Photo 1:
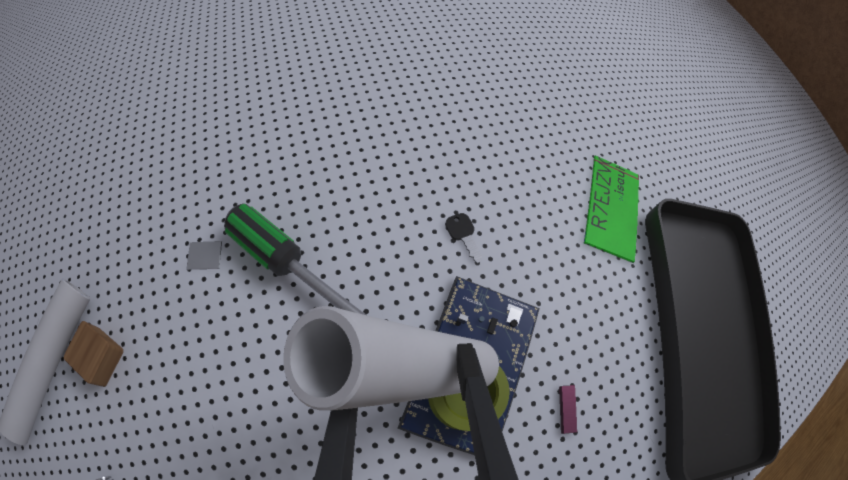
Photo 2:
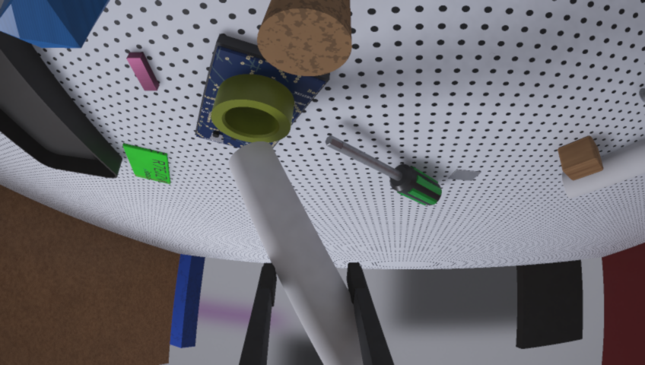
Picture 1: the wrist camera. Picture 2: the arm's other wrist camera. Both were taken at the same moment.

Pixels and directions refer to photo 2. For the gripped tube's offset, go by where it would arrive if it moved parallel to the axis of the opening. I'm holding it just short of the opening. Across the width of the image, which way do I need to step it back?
To the left.
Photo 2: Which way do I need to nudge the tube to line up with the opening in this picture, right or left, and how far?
Left, 4.1 mm
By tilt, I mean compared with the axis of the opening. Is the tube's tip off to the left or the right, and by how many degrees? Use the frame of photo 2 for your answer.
The left, 29.1°
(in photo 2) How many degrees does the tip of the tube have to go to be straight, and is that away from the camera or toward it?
13.7°, toward the camera
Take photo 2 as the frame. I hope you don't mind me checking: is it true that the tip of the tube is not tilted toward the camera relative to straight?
Yes
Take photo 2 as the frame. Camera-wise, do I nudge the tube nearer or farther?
nearer
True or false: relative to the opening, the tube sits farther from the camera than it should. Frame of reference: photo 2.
True
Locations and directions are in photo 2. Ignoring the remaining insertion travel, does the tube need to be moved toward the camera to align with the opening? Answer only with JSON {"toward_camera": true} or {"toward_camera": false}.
{"toward_camera": true}
